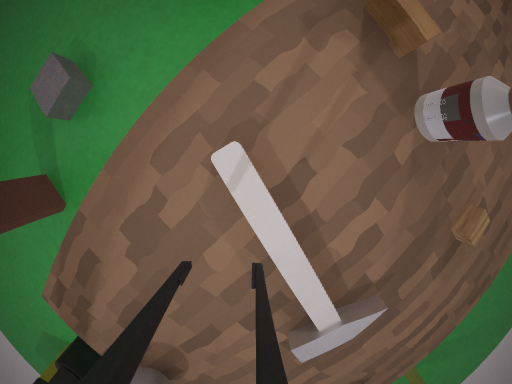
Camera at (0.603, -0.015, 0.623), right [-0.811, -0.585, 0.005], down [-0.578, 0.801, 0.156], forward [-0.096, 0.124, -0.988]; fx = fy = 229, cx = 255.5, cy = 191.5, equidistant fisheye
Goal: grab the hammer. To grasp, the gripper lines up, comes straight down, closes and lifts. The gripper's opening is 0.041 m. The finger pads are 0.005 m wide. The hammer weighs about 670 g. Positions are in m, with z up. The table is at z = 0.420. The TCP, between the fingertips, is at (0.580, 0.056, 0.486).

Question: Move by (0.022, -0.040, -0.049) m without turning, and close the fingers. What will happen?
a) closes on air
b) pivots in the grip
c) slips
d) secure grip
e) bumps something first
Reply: e

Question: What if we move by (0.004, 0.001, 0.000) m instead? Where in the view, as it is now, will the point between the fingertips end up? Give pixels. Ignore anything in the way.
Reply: (215, 263)

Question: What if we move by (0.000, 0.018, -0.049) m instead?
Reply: (218, 254)

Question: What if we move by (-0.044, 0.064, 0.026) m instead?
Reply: (222, 368)
